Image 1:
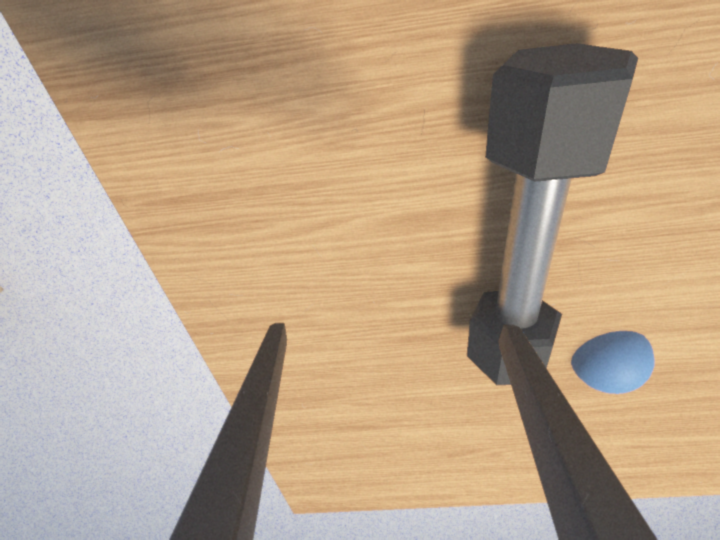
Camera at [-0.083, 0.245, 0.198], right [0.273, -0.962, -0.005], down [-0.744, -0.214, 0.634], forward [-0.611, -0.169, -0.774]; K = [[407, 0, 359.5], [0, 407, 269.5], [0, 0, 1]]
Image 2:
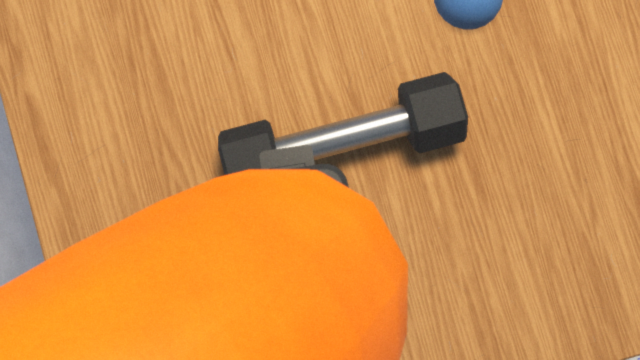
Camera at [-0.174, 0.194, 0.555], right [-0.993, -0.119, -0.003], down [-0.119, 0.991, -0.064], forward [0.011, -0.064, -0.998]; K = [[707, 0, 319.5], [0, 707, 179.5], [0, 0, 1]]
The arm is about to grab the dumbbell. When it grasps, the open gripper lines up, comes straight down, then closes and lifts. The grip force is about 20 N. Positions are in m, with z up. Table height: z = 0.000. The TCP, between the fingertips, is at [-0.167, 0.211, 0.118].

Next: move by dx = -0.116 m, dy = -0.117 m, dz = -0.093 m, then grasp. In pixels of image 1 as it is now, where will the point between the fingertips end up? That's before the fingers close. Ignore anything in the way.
[490, 372]

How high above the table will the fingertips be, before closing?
0.024 m

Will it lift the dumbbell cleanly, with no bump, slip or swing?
No

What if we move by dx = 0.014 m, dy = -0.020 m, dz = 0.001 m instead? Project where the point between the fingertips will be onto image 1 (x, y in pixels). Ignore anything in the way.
[476, 315]

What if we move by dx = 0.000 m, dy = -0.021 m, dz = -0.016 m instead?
[450, 307]

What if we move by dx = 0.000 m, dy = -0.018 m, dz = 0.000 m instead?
[449, 343]

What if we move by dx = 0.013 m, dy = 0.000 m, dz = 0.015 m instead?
[414, 343]
